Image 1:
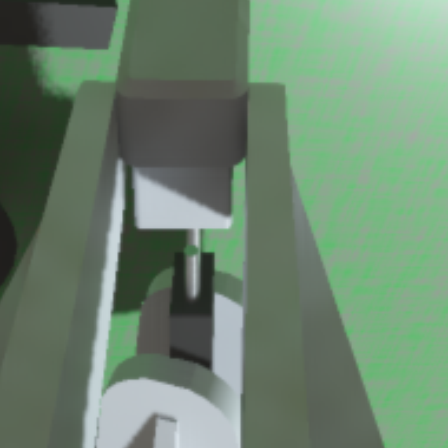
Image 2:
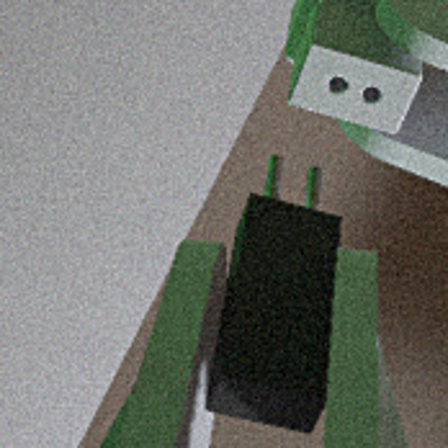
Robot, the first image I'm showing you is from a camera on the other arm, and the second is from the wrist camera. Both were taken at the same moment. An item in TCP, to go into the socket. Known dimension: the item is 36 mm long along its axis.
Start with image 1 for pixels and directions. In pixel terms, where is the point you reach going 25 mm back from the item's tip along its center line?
(193, 347)
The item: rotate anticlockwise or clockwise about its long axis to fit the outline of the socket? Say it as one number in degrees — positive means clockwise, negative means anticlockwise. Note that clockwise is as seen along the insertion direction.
0.0
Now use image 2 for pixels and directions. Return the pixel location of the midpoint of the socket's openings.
(354, 90)
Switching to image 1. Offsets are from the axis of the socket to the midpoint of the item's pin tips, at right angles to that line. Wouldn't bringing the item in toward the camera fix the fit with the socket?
Yes
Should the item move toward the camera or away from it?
toward
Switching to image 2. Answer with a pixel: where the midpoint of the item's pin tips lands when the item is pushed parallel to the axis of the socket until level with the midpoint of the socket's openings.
(307, 78)
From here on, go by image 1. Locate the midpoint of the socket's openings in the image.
(187, 178)
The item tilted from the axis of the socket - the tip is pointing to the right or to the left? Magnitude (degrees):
0.0°
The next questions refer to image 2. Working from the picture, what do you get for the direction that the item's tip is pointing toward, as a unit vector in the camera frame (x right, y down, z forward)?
[-0.02, -0.54, 0.84]
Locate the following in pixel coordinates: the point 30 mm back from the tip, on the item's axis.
(272, 356)
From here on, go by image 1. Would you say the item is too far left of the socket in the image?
No
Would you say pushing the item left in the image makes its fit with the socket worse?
No
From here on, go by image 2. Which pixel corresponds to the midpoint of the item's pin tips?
(295, 166)
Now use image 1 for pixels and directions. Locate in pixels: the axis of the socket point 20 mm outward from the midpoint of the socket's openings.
(188, 282)
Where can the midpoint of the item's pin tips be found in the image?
(192, 235)
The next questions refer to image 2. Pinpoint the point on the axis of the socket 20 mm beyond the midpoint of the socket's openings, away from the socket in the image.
(348, 185)
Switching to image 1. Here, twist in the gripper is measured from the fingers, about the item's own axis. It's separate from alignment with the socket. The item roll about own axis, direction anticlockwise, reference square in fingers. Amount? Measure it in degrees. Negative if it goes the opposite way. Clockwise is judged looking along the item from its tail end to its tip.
-15.4
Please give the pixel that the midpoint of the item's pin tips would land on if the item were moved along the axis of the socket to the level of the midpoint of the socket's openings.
(192, 138)
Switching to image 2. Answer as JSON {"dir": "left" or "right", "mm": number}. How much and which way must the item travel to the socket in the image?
{"dir": "right", "mm": 7}
